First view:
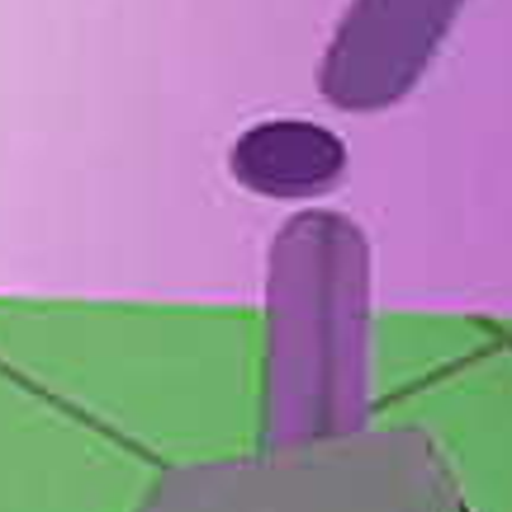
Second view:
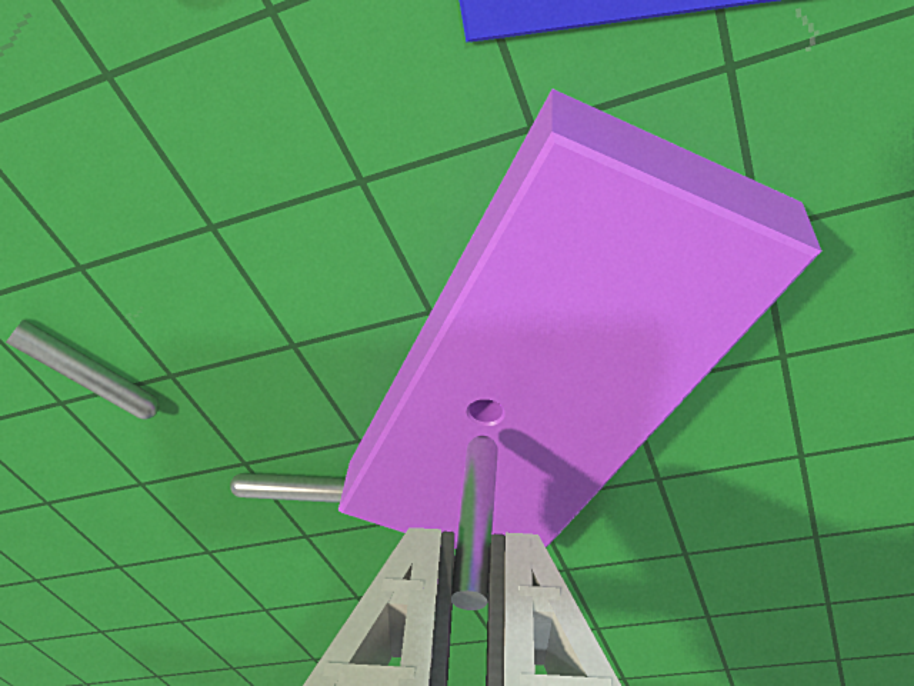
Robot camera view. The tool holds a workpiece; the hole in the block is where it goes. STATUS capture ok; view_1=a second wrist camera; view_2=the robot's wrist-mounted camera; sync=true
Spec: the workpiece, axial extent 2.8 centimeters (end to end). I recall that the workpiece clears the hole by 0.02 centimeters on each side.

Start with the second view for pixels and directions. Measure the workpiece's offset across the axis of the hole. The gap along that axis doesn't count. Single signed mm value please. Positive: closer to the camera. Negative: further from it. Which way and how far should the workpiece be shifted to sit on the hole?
1.7
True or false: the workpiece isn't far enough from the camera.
False
